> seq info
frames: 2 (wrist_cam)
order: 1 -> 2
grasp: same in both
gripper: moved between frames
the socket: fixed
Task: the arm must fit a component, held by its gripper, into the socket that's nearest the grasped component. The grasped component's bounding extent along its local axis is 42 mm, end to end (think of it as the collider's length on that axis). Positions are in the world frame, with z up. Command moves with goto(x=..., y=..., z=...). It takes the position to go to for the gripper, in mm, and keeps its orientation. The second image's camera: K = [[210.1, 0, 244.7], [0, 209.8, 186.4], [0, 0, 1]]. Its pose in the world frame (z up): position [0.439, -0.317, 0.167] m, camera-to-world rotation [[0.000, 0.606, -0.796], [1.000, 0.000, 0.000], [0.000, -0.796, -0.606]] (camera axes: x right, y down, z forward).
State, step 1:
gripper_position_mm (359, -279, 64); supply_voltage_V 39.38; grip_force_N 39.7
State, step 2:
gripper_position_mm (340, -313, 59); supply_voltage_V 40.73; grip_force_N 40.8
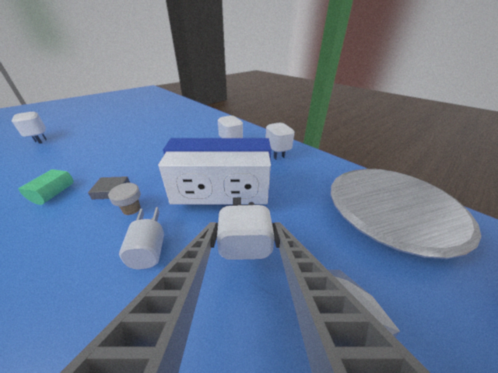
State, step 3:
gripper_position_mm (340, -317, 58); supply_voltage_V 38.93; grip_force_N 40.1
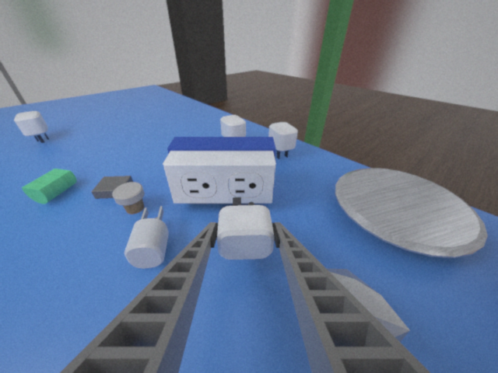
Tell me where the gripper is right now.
(340, -317, 58)
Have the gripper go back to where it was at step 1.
goto(x=359, y=-279, z=64)
